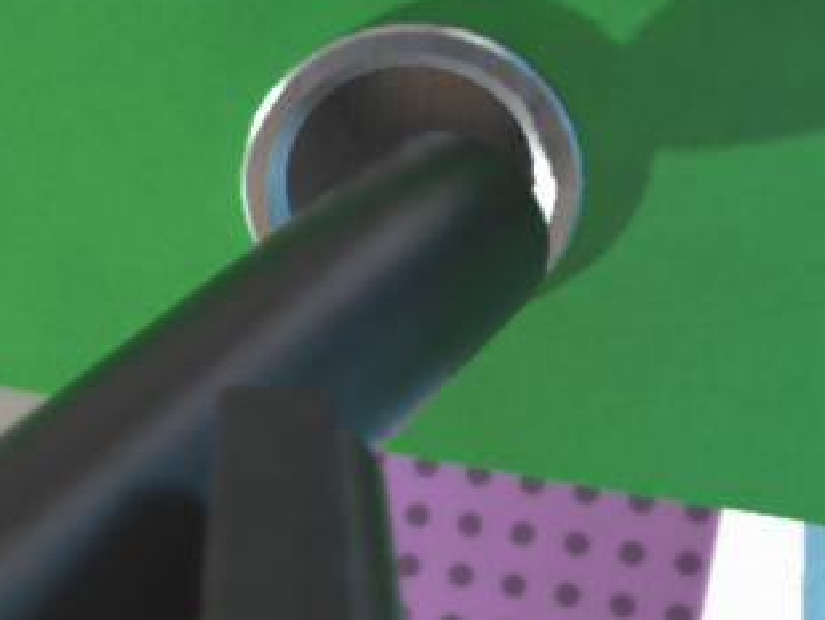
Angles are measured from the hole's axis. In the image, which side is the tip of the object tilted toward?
Right

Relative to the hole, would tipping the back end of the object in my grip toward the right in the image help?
Yes

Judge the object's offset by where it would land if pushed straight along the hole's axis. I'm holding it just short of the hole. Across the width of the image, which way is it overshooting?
To the right.

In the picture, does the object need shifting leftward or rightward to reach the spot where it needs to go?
It needs shifting leftward.

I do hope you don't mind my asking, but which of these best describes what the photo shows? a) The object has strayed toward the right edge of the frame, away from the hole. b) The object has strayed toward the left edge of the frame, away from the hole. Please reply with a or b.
a

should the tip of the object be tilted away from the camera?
yes

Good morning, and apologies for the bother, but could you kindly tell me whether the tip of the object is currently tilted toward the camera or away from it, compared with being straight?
Toward
